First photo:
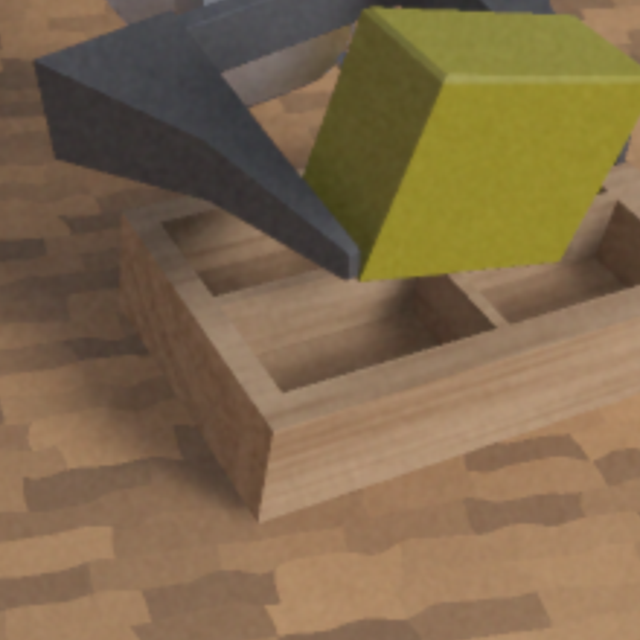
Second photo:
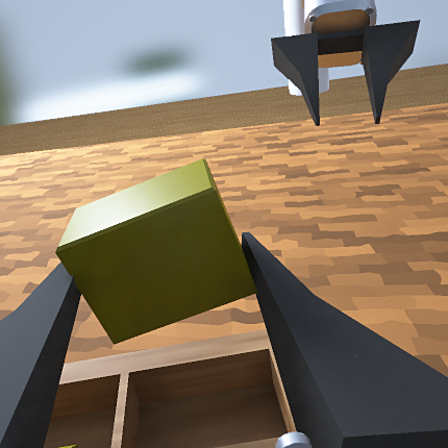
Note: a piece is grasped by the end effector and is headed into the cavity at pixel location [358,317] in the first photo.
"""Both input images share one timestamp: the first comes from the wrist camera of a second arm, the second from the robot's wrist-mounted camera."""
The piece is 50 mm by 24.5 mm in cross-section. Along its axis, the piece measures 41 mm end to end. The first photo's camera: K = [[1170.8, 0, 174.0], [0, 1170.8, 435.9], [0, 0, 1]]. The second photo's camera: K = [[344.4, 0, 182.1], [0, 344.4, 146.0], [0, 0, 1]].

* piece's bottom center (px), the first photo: [426, 237]
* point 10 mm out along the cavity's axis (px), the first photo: [366, 282]
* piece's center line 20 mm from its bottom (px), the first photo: [467, 147]
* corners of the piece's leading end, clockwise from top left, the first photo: [296, 211], [484, 199], [550, 263], [358, 282]
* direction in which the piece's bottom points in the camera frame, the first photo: [-0.24, 0.72, 0.66]
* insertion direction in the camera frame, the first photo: [-0.05, 0.68, 0.74]
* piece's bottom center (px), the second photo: [183, 293]
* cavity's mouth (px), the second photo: [202, 399]
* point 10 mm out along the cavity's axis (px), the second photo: [197, 379]
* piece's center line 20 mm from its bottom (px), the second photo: [161, 249]
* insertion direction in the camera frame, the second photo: [0.18, 0.93, 0.33]
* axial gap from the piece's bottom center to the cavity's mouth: 33.1 mm
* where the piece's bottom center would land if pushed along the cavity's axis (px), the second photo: [198, 360]
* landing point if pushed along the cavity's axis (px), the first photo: [394, 360]
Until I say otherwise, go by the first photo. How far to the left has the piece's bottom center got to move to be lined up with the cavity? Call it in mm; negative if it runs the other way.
9.7
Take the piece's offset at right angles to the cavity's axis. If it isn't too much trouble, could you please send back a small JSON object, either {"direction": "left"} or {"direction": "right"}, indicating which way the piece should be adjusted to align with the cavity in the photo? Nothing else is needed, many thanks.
{"direction": "left"}
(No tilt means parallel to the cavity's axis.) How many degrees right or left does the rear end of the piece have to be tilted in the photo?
9° left.
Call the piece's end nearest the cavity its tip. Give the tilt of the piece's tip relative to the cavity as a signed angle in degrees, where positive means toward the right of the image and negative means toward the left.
-9°
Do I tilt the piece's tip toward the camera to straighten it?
No.
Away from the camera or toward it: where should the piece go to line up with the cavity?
Away from it
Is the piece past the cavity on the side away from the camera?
No
